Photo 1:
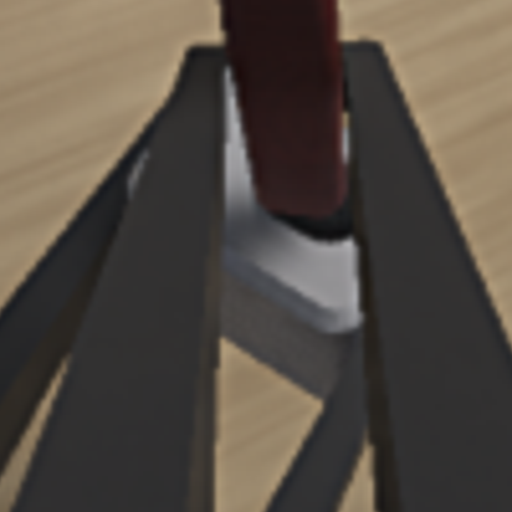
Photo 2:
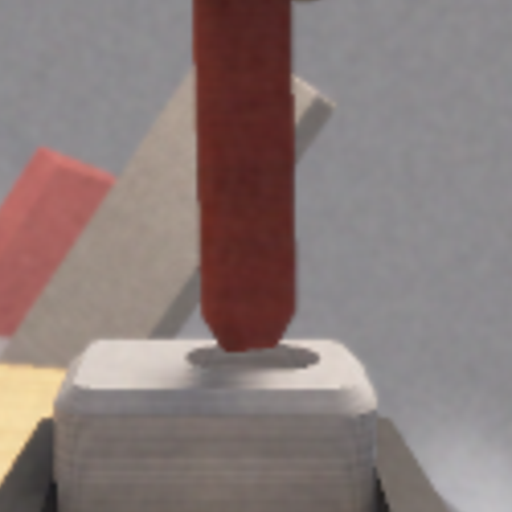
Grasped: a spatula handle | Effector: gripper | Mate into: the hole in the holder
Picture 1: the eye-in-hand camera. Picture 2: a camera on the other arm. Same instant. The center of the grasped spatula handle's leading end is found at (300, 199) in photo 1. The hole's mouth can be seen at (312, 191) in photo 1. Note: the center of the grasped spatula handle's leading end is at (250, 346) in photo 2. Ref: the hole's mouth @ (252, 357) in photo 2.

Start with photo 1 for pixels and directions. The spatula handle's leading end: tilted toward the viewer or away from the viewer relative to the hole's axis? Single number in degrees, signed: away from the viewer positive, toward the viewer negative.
-3
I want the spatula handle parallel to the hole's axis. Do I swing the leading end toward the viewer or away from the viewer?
away
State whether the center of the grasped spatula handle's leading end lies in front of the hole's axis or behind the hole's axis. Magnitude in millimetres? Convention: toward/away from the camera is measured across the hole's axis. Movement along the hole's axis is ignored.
in front, 1 mm
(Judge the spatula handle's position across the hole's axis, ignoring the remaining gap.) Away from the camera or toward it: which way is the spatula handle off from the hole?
toward
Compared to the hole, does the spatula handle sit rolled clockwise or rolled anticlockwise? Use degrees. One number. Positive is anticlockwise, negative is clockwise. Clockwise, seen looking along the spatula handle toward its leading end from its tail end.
25
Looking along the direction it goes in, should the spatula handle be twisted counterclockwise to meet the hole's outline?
No.
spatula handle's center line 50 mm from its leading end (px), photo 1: (280, 24)
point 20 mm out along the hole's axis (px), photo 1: (306, 141)
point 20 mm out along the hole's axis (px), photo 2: (254, 190)
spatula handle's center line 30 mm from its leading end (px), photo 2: (244, 86)
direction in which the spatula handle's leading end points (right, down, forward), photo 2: [0.03, 0.99, 0.17]
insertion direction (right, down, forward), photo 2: [0.00, 0.98, 0.22]
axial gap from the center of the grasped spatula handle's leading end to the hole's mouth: 2 mm
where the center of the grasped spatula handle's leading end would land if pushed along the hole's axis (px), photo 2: (249, 362)
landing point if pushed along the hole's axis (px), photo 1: (301, 204)
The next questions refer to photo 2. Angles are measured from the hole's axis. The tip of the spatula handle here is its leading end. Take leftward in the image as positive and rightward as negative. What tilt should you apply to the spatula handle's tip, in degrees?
2°
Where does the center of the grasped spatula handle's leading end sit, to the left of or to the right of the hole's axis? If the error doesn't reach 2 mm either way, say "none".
none
